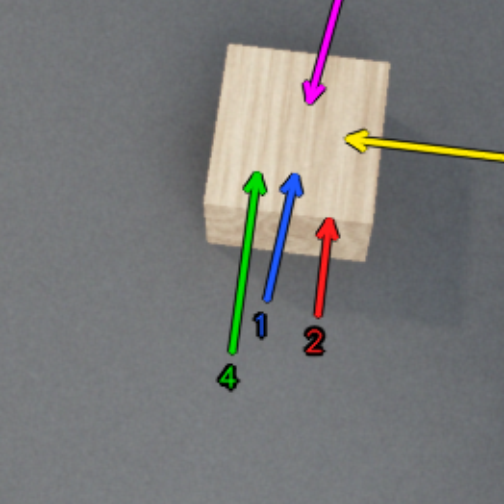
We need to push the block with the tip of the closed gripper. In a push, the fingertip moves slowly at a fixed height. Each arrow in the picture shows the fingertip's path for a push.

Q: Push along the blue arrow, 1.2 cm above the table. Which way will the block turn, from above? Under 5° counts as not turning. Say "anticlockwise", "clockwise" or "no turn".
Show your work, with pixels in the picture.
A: The push goes from (267, 299) to (294, 176).
In the picture, it goes mostly up.
The center of mass is at (297, 154). Projected to the push's height, it's at (296, 162).
The push's line passes through the center of mass.
Pushing up, through the center of mass, slides it with almost no turn.
Answer: no turn
